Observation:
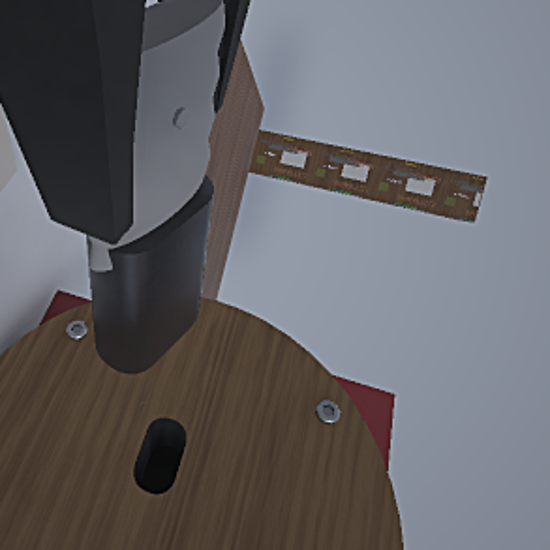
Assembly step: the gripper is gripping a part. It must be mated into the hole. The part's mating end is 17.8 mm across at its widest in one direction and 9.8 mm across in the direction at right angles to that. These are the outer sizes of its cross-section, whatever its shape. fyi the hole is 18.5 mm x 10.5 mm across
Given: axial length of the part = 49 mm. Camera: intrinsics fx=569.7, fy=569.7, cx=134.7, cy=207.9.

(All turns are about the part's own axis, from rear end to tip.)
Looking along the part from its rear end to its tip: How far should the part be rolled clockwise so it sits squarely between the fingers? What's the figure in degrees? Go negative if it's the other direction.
-14
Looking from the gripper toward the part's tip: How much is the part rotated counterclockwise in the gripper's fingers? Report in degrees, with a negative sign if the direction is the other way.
-14
